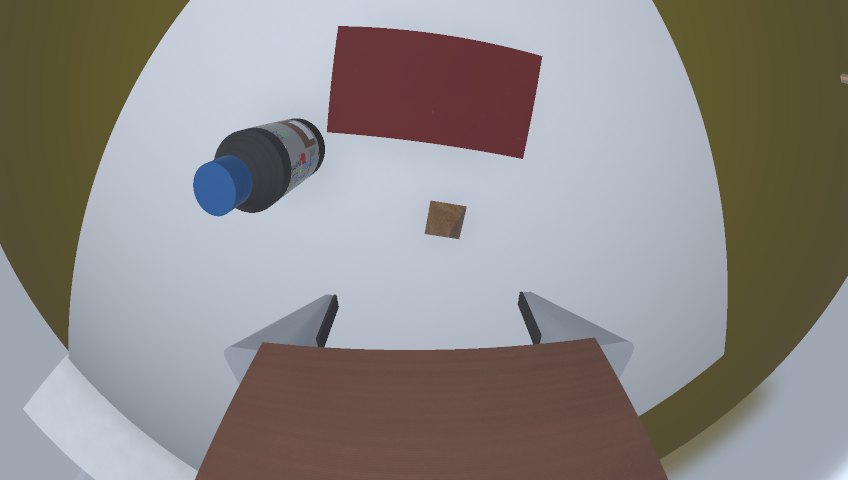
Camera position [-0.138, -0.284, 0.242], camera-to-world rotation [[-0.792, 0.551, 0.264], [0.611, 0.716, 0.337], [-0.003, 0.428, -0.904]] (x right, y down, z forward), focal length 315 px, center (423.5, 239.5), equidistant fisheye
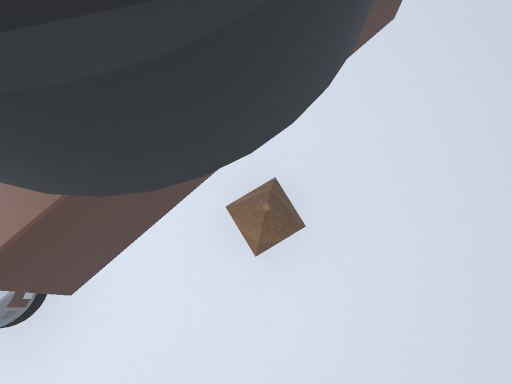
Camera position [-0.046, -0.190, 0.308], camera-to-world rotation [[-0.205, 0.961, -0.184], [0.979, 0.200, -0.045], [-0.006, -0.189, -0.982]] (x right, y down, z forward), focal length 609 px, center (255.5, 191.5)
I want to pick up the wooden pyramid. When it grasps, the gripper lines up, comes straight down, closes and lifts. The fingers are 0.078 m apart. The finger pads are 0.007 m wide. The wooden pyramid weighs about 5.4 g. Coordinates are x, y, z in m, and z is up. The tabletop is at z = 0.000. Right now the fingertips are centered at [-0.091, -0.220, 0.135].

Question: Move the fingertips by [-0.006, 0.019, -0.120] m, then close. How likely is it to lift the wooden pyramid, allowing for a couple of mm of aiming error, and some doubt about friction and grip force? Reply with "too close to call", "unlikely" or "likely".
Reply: too close to call
